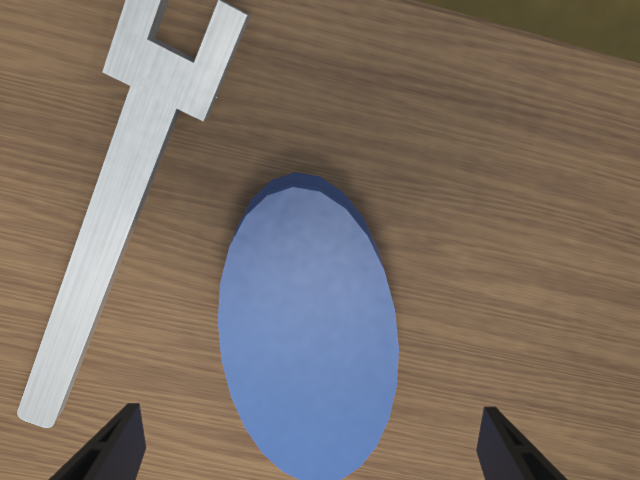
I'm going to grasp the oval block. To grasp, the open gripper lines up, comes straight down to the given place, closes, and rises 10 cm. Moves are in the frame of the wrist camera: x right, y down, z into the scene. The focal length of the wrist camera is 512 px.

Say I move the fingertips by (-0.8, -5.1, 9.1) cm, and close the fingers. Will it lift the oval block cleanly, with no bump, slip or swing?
Yes.

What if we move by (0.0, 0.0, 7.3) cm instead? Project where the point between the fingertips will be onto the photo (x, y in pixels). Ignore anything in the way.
(314, 368)

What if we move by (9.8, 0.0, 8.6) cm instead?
(519, 361)

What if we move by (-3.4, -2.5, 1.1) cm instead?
(211, 341)

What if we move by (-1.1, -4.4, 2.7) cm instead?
(283, 280)

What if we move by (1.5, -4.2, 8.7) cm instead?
(346, 273)

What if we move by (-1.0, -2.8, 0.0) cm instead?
(279, 336)

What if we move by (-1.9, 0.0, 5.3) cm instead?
(268, 380)
